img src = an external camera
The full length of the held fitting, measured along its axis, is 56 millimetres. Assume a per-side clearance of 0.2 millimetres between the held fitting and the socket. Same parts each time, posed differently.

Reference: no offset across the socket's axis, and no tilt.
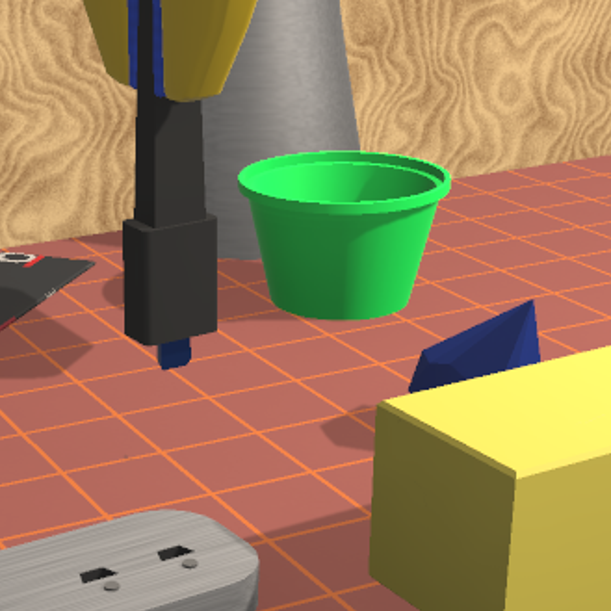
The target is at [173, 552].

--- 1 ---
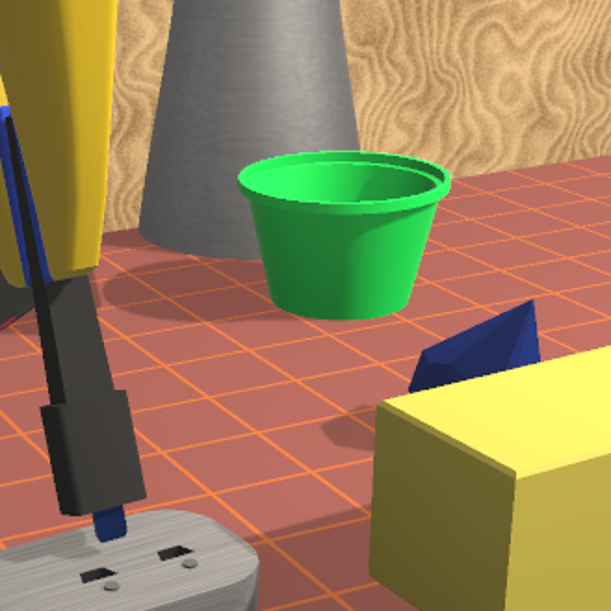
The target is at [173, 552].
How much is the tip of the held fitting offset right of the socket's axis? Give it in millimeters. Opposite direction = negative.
-8.1

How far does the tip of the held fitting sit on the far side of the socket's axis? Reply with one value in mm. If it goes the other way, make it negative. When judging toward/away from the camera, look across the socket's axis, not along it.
-0.7

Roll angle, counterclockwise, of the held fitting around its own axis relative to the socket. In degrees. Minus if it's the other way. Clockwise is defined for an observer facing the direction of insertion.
0

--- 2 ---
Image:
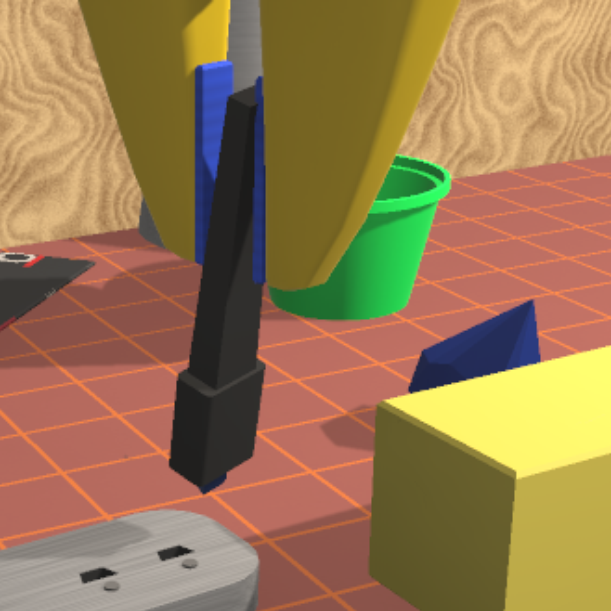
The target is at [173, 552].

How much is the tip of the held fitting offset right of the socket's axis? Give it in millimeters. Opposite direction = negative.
4.6

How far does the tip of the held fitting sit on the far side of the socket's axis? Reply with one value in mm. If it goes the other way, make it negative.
3.1

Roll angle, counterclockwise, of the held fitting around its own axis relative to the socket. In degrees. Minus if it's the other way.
14

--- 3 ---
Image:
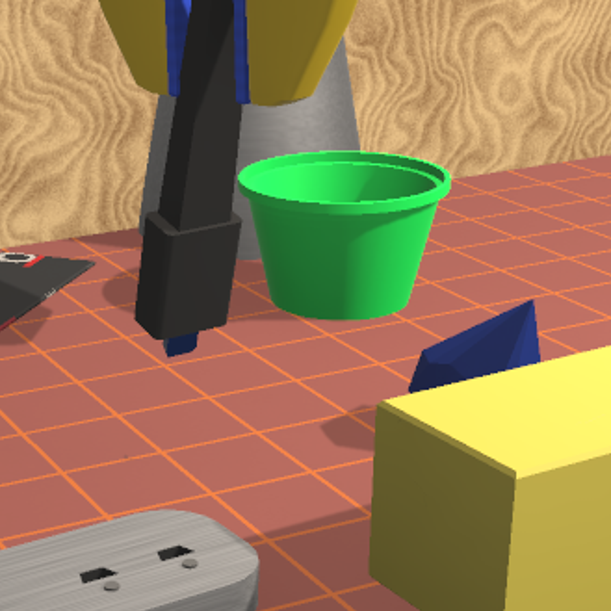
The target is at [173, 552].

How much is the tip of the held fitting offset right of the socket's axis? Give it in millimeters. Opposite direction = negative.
0.6

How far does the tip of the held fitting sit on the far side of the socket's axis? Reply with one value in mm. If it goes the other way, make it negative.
1.2

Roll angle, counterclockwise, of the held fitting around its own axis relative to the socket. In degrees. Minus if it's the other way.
0

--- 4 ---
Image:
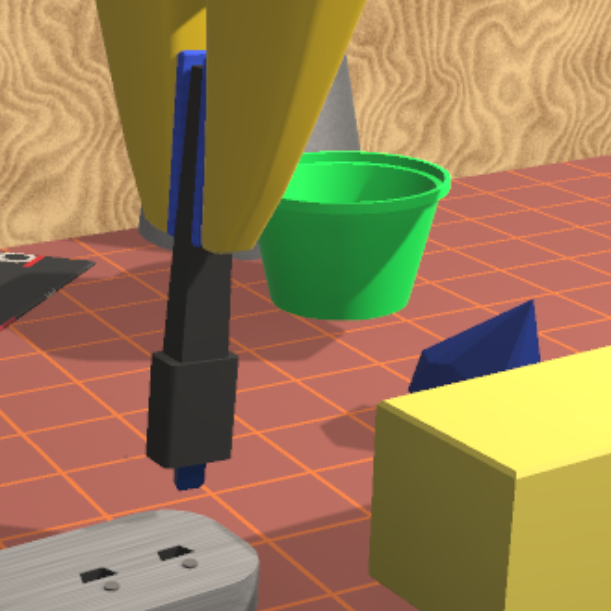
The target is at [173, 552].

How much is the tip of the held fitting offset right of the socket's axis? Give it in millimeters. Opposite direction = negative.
1.8

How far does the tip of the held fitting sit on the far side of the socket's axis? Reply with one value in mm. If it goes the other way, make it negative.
9.2

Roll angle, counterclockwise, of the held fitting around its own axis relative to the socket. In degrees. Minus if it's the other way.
-1

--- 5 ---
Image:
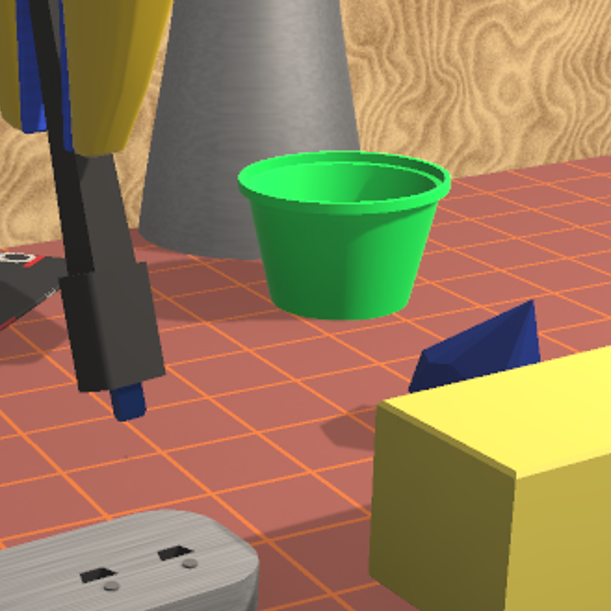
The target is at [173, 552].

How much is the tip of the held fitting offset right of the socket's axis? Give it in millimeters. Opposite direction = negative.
-5.3

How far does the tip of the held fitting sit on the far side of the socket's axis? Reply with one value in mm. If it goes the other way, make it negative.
-3.6

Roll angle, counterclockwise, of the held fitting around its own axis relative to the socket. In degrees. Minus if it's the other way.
16

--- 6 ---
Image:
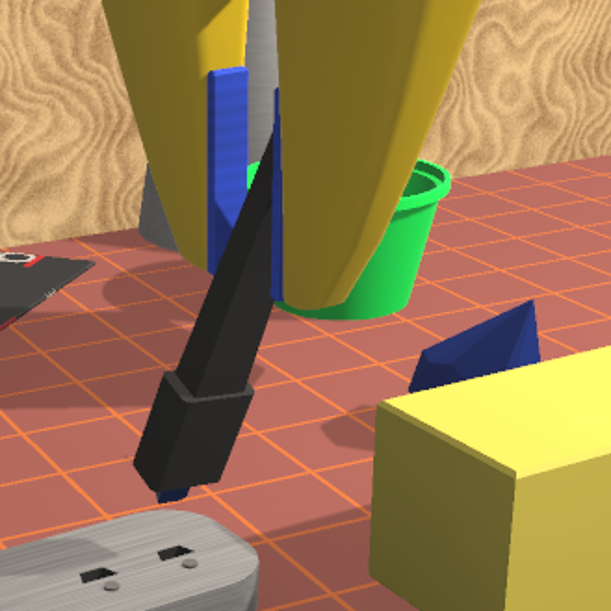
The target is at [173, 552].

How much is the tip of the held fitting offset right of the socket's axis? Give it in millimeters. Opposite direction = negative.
-0.8

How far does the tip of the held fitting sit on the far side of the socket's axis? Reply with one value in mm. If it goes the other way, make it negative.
-2.7

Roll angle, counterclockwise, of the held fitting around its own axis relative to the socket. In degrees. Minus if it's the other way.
1

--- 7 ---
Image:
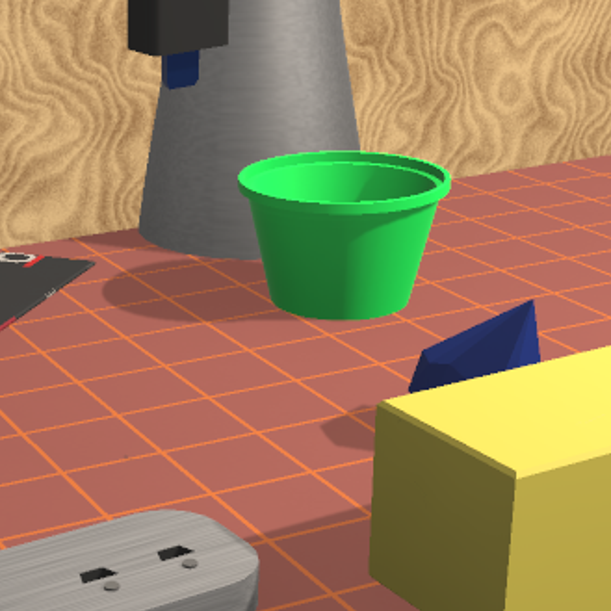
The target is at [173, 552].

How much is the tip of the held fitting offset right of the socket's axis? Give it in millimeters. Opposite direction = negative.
1.0

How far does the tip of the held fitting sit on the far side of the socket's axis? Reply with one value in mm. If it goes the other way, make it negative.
-3.3

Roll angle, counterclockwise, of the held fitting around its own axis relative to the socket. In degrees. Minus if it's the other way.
4
